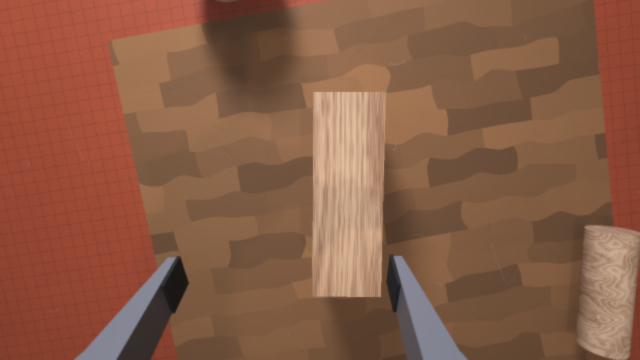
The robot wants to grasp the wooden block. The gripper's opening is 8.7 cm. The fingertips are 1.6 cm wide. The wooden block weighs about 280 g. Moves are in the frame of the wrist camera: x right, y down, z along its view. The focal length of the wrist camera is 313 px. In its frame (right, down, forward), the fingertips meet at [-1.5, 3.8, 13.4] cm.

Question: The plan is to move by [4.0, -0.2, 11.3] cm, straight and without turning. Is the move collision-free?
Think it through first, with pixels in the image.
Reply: Path of the gripper's tip: [285, 268] to [351, 225]
Height above the table: 14.7 cm to 3.4 cm
Nothing is in the way.
Answer: Yes

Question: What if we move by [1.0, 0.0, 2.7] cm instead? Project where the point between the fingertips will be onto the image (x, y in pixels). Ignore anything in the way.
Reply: [310, 254]

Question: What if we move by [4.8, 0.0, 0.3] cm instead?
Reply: [395, 267]
